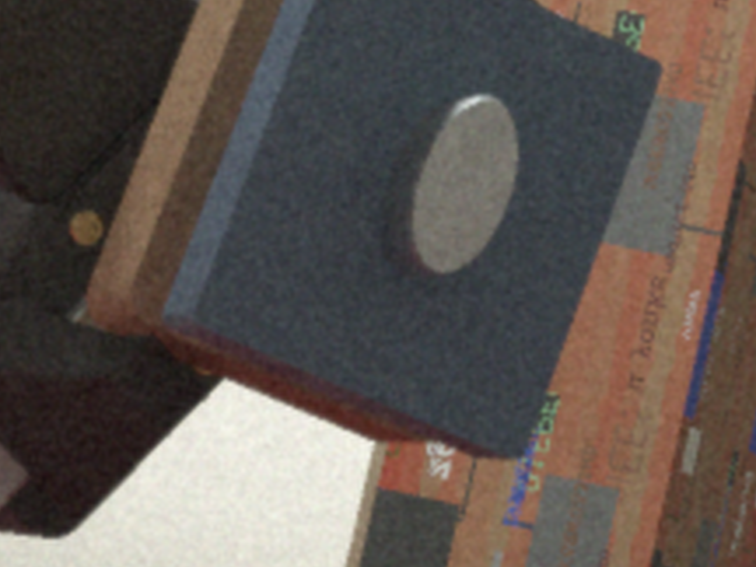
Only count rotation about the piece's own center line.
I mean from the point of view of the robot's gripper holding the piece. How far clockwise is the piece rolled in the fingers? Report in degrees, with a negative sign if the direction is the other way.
24
